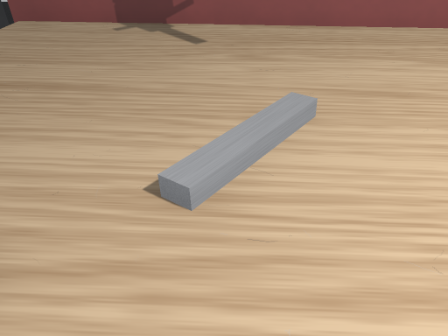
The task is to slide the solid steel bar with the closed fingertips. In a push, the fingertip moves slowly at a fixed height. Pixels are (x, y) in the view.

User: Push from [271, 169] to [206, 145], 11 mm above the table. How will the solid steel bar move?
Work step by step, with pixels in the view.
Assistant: In the view, it goes mostly left.
The center of mass is at [251, 139].
The push's line passes below the center of mass.
Pushing left, below the center of mass, turns it clockwise.
Answer: It slides, and turns clockwise by about 30° (seen from above).
